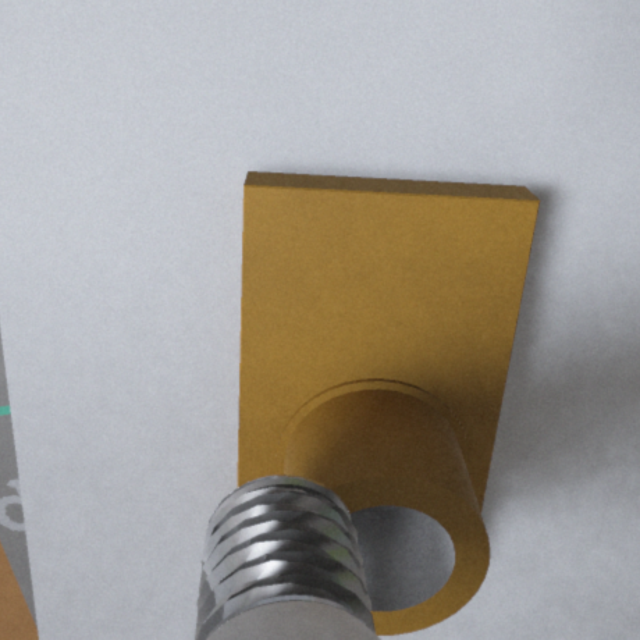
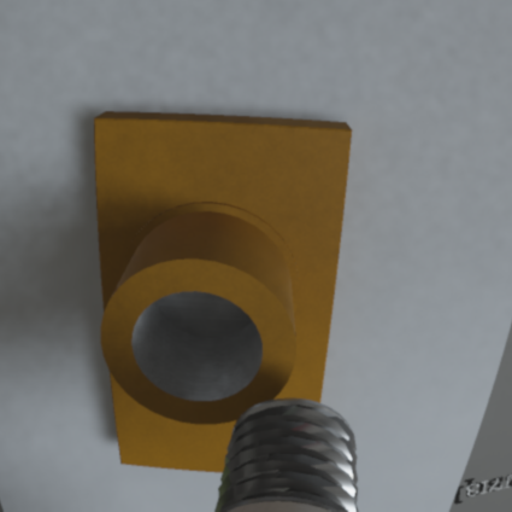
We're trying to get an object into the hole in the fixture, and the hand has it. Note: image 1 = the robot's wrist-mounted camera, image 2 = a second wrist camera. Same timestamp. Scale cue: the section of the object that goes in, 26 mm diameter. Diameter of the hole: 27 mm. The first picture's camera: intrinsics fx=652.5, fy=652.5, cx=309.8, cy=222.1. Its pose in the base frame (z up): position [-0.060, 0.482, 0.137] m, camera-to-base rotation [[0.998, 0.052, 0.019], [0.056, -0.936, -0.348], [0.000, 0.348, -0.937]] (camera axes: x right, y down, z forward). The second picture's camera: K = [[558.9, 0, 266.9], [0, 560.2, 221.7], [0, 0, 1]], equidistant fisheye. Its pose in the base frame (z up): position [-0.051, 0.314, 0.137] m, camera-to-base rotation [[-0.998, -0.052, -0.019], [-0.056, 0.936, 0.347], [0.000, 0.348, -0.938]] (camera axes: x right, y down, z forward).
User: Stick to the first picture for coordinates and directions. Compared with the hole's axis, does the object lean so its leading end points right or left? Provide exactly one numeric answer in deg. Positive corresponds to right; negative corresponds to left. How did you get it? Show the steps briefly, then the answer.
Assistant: Leading end at (279, 534)
10 mm back along its center line: (282, 581)
If it were straight, that would be at (277, 585)
The difference has a component of 5.8 px right
At about 6.39 px/mm, that's 5.8 / 6.39 = 0.9 mm
Its rear end leans asin(0.9 / 10) = 5° that way, so its leading end points left
Answer: -5
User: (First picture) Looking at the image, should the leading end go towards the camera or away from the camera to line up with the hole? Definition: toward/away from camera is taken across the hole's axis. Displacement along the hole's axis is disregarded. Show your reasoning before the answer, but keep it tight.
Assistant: The first picture: leading end at (279, 534), hole at (384, 560)
The second picture: leading end at (292, 440), hole at (196, 349)
Let g be the gap along the axis, d the offset away from the first picture's camera, and s the offset to the right in the first picture
s ≈ -18.8 mm
In the first picture it looks -5.6 mm out along the axis: 0.74 g + 0.67 d + 0.06 s = -5.6
In the second picture it looks 14.7 mm out along the axis: 0.56 g - 0.8 d + 0.22 s = 14.7
Solving: g = 9.3 mm, d = -17.0 mm
Answer: away
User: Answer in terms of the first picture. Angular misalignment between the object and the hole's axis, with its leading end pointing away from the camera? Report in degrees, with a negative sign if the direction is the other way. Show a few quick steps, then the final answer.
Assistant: If it were straight, the object would be seen about 46° from end-on
It's seen about 42° from end-on
Its rear end leans 46 - 42 = 4° towards the camera, so its leading end points away from the camera
Answer: 4
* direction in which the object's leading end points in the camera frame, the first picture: [-0.09, -0.28, 0.96]
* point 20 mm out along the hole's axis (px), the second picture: (184, 412)
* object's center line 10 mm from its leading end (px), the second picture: (289, 476)
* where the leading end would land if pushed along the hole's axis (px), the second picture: (291, 411)
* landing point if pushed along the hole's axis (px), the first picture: (282, 494)
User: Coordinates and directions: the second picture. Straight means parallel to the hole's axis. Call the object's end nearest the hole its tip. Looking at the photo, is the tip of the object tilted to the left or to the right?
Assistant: To the right.
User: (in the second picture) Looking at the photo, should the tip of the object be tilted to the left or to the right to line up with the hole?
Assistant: To the left.
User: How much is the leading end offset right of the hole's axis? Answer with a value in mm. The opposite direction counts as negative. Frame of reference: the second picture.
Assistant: 20.6
